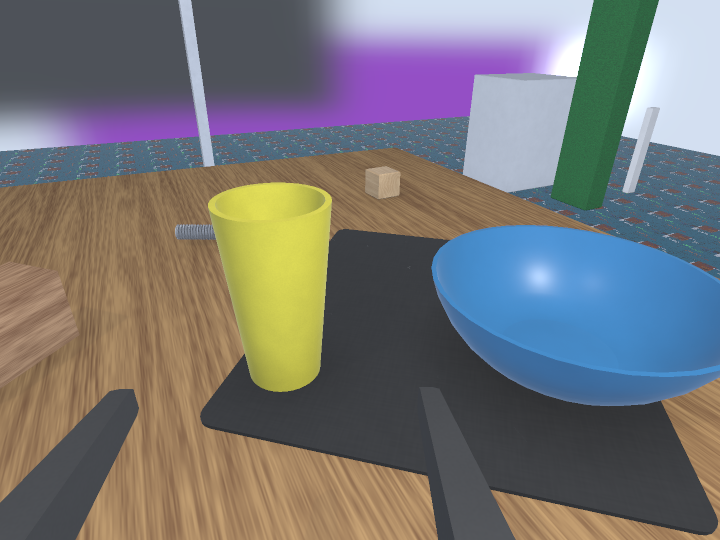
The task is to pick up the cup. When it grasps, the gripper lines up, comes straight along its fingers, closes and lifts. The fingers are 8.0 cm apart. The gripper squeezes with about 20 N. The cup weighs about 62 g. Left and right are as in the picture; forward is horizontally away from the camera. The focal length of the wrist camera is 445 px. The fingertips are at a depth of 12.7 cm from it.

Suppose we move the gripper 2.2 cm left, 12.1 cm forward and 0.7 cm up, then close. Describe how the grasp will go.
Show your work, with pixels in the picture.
Open fingertips: (194, 219) and (348, 220)
Their height above the table: 10.6 cm
Way in: clear.
The fingers overlap it by 2.2 cm from their tips.
Width at the pads: 5.9 cm
Once gripped, the pads press on it about 20° from head-on.
Weight: about 62 g
Center of mass: (279, 293)
The pads can hold that.
Answer: It's held firmly, and lifts cleanly.

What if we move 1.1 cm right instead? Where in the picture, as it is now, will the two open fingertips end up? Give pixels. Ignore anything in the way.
(176, 399) and (457, 396)

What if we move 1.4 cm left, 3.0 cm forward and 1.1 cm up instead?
(126, 308) and (367, 308)

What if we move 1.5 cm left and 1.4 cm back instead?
(50, 438) and (365, 435)

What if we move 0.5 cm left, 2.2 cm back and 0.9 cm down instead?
(83, 491) and (404, 487)

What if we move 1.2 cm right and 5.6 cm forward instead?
(230, 296) and (432, 296)

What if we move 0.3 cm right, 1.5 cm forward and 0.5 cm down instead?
(171, 375) and (422, 374)

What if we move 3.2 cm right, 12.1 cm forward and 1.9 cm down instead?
(301, 264) and (447, 264)
